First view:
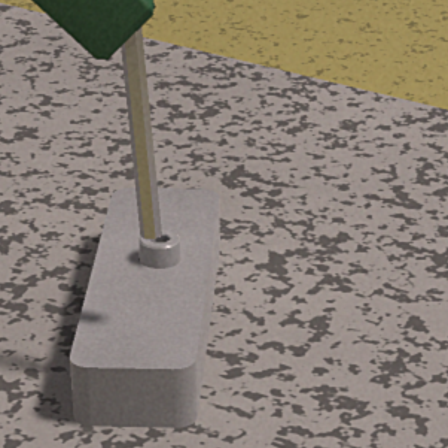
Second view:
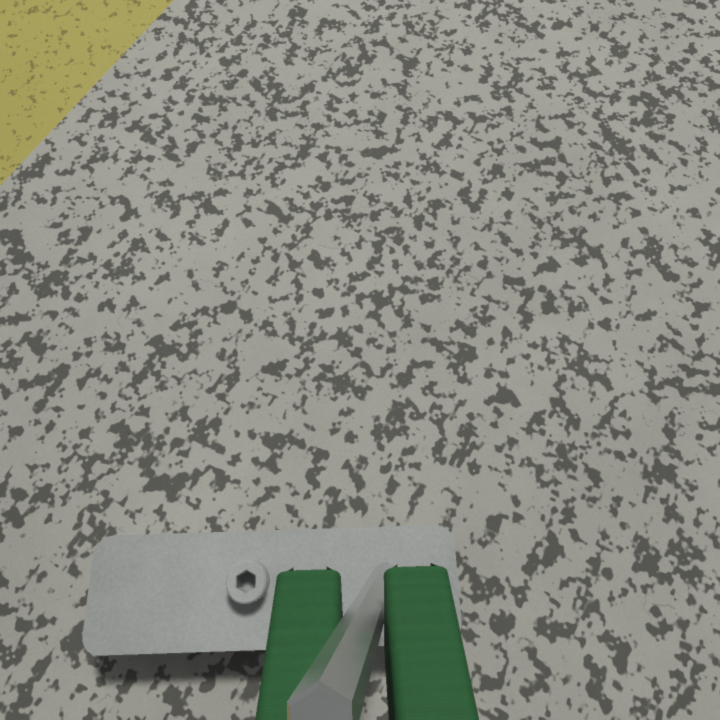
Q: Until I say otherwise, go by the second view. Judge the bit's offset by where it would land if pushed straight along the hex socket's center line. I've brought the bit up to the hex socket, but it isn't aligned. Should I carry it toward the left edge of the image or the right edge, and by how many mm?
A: The left edge, 32.7 mm

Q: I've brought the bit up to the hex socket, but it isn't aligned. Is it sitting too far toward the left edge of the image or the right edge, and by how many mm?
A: The right edge, 32.7 mm

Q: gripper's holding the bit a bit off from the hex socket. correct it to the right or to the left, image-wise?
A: to the left

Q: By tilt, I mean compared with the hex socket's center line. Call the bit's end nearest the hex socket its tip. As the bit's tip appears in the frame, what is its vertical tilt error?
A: Tip tilted up

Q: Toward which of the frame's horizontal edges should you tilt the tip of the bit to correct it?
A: Toward the bottom edge

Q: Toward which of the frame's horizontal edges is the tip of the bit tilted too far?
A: Toward the top edge

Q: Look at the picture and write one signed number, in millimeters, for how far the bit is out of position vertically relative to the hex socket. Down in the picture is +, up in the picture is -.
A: -2.6 mm

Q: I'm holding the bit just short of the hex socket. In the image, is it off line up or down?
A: up

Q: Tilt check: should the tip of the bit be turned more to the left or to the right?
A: left

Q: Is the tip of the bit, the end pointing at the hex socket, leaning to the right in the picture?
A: Yes

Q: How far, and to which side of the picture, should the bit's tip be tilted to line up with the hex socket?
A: 5.2° to the left
